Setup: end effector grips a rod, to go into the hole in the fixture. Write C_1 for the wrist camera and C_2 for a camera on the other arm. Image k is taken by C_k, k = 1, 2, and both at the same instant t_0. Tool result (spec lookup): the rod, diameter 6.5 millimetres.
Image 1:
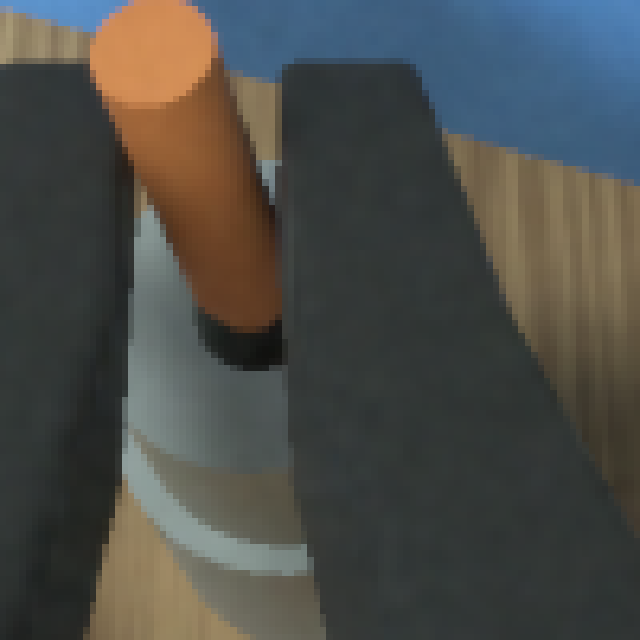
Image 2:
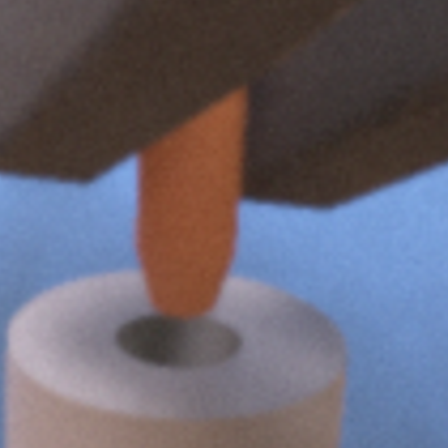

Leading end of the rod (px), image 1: (251, 300)
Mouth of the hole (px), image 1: (259, 311)
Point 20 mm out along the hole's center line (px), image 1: (199, 161)
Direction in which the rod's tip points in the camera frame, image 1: [0.19, 0.52, 0.83]
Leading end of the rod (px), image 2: (183, 302)
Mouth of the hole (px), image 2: (178, 339)
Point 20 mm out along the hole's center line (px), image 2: (192, 45)
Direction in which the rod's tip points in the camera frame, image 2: [-0.07, 0.88, 0.47]
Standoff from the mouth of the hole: 3 mm
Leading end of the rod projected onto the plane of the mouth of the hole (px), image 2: (181, 343)
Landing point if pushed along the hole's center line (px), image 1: (259, 319)
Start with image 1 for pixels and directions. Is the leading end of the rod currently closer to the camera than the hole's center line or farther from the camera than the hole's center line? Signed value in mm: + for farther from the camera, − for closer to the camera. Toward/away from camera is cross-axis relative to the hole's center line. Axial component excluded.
-1
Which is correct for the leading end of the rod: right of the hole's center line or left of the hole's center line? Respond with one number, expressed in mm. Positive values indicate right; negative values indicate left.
0
